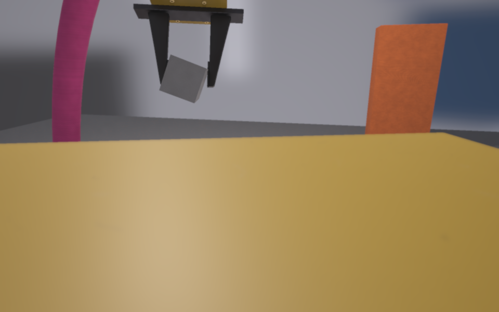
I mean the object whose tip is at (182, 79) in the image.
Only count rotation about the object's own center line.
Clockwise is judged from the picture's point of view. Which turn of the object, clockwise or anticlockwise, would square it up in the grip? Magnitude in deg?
19.0° anticlockwise
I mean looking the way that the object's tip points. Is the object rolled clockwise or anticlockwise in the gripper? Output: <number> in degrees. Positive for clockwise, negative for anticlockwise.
-19.0
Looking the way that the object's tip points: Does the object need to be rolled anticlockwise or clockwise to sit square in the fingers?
clockwise
